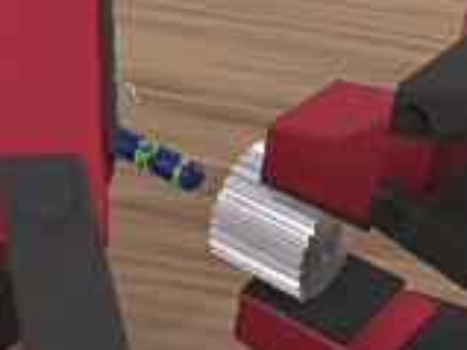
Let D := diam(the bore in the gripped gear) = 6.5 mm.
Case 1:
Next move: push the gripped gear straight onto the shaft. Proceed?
Yes. It's lined up and straight, so push it straight on.
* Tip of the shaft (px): (200, 180)
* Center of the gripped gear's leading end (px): (244, 198)
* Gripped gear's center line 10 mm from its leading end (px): (298, 224)
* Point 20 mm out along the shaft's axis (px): (304, 230)
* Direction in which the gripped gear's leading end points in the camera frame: [-0.74, -0.33, 0.58]
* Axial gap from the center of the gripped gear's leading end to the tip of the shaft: 8 mm
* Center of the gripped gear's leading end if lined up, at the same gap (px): (242, 200)
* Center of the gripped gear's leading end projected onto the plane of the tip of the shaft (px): (202, 178)
